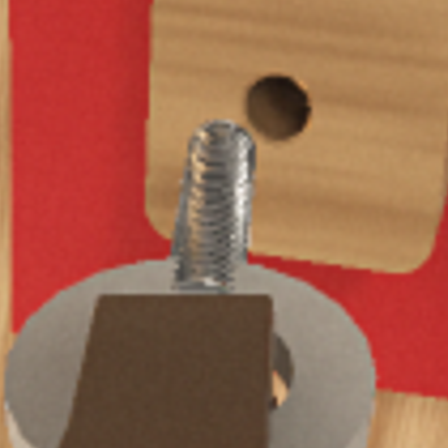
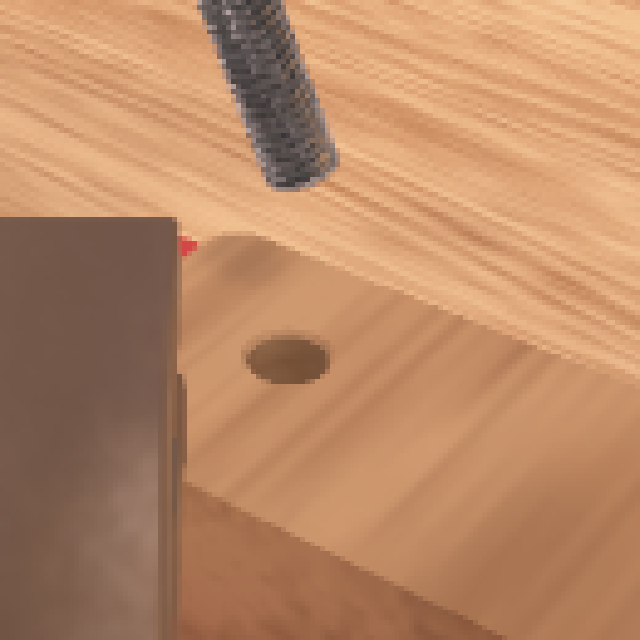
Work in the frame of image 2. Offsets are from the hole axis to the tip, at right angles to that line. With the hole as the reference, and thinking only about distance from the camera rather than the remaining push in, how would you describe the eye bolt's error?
Further from the camera than the target

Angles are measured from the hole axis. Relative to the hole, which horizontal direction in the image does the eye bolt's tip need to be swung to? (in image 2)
Left

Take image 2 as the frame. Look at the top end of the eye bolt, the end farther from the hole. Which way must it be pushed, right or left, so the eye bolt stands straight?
Right

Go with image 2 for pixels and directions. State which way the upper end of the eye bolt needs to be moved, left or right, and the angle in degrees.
Right, 20 degrees

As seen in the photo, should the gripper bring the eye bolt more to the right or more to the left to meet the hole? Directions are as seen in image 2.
It should bring it more to the left.
